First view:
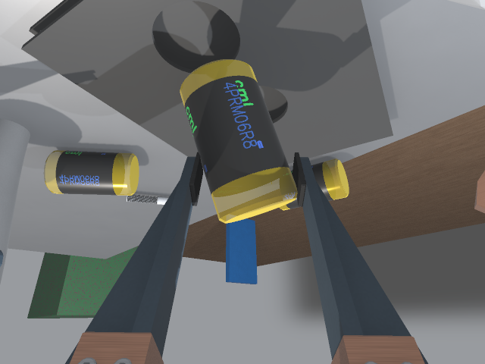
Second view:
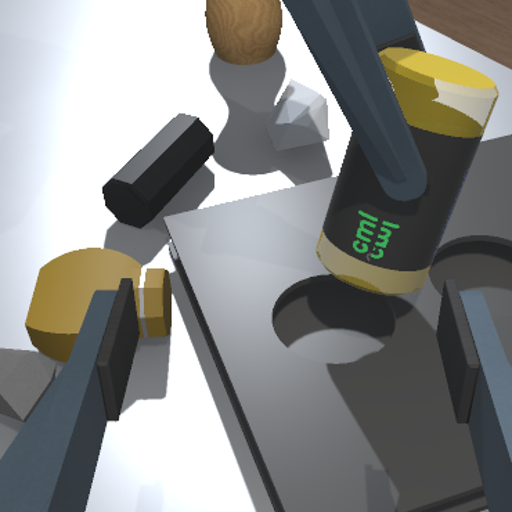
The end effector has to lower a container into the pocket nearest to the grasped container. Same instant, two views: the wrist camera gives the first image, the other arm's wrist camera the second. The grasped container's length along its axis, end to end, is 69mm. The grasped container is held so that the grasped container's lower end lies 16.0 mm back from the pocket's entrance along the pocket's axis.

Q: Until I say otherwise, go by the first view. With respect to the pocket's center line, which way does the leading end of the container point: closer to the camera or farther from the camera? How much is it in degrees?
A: closer, 10.4 degrees
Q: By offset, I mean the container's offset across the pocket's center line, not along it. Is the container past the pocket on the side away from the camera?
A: Yes
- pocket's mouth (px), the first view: (197, 42)
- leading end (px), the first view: (216, 81)
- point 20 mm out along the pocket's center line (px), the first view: (194, 72)
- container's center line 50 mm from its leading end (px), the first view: (247, 172)
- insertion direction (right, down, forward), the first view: [-0.02, -0.90, 0.44]
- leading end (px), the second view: (368, 268)
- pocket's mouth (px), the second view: (333, 316)
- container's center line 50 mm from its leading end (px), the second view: (417, 128)
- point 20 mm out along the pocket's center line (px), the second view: (335, 274)
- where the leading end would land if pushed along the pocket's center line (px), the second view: (365, 301)
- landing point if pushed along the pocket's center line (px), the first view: (216, 58)
